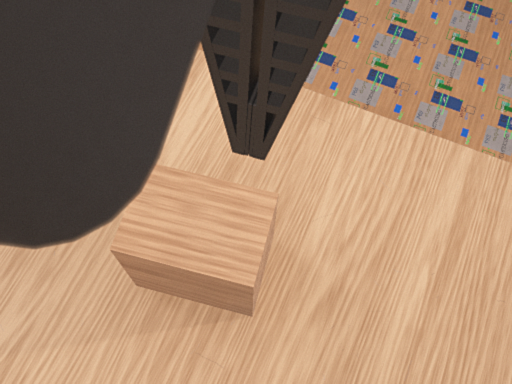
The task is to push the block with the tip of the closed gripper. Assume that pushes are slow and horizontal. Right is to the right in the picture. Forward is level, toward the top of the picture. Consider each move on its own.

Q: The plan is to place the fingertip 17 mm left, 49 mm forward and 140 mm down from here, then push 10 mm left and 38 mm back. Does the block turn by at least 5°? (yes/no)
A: no

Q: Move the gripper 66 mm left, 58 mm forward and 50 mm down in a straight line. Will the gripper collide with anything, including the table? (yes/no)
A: no

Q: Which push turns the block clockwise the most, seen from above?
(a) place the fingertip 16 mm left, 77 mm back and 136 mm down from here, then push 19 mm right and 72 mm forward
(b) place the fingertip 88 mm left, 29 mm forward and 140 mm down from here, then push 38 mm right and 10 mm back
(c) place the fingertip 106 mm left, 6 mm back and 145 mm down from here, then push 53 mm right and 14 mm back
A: (b)

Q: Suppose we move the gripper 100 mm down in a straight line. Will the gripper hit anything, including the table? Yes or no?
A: Yes

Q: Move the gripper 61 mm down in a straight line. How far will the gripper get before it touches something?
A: All the way
